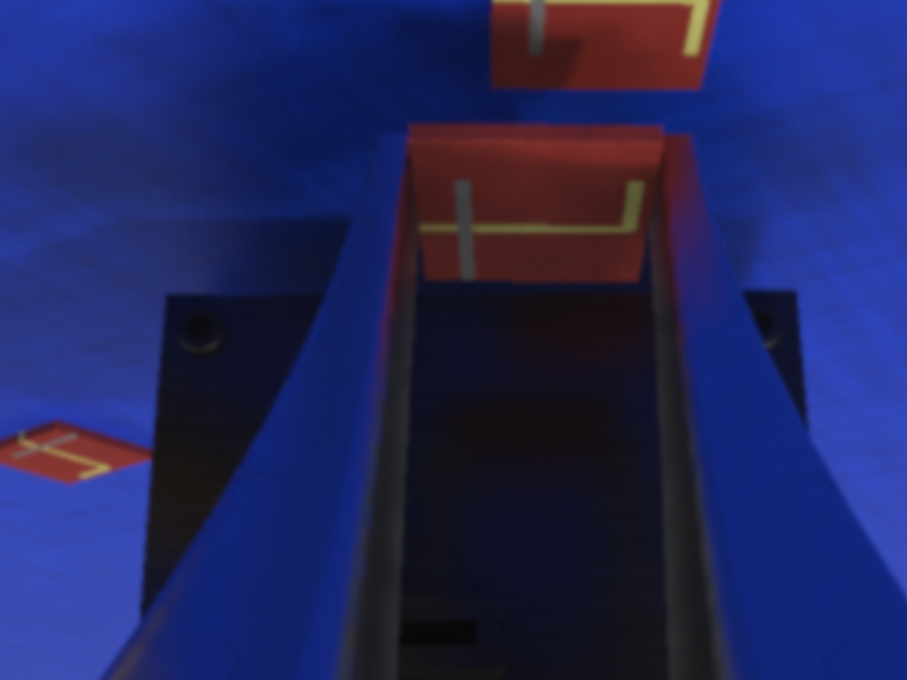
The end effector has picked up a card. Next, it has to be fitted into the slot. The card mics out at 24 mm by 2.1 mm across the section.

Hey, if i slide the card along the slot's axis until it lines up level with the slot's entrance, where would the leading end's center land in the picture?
(531, 318)

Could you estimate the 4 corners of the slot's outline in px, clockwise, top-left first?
(259, 617), (476, 620), (476, 644), (258, 642)

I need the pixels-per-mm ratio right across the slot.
8.8

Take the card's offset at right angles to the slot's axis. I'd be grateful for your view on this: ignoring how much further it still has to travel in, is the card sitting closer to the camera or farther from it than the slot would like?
farther

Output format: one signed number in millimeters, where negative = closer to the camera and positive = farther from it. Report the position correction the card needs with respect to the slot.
-34.8

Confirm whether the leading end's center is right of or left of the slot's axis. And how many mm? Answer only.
25.2 mm right

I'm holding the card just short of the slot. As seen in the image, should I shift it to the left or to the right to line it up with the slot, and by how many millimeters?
To the left, 25.2 mm

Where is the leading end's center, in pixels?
(531, 272)

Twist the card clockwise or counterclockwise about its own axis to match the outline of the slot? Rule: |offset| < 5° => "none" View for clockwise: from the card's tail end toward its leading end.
none

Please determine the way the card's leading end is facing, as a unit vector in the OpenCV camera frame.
[-0.01, 0.48, 0.88]

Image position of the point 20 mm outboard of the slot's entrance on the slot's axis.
(346, 595)

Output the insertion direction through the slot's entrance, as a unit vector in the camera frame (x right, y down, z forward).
[0.01, 0.48, 0.88]

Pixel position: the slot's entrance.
(367, 632)
